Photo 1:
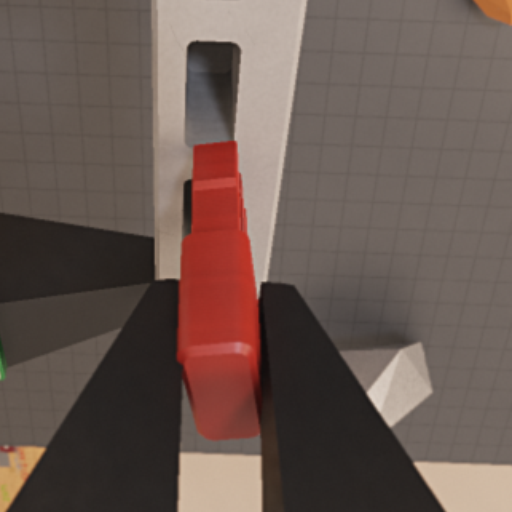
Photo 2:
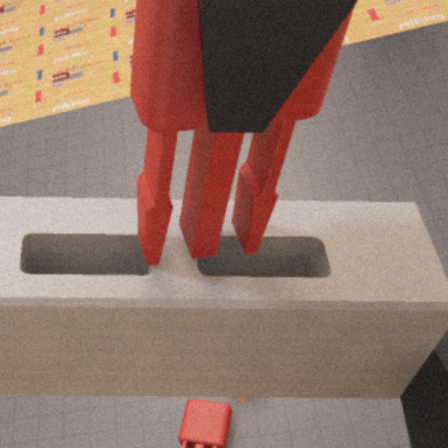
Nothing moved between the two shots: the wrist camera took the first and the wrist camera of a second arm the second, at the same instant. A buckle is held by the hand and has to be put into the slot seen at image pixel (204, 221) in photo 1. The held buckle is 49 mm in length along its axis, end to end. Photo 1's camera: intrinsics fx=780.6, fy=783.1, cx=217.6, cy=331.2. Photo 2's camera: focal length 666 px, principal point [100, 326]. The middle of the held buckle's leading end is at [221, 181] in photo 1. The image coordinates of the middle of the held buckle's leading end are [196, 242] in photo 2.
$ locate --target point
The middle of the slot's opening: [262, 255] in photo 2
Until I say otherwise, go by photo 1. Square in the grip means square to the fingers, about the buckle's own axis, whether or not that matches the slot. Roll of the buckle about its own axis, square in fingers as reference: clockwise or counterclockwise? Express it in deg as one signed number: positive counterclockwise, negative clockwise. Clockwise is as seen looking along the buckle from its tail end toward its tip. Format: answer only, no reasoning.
10.3
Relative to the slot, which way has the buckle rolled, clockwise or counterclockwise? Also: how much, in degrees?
10.3° counterclockwise
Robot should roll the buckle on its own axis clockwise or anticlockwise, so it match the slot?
clockwise
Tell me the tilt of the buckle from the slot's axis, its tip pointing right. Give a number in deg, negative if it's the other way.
-0.2
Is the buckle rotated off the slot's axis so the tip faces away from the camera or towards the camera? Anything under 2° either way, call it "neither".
neither
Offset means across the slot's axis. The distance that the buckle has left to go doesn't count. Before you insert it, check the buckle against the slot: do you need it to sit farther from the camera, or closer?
Farther
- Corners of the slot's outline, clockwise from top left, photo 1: [183, 178], [231, 180], [224, 260], [181, 258]
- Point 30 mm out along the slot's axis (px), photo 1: [203, 341]
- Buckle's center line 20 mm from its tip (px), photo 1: [222, 259]
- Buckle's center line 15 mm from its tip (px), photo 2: [211, 165]
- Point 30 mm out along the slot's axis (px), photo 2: [314, 83]
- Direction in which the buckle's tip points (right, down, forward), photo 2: [-0.03, 0.61, 0.79]
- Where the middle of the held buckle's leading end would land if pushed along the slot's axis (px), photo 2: [196, 243]
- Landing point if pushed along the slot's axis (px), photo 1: [221, 180]
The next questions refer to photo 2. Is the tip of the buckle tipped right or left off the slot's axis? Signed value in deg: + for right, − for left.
-0.5
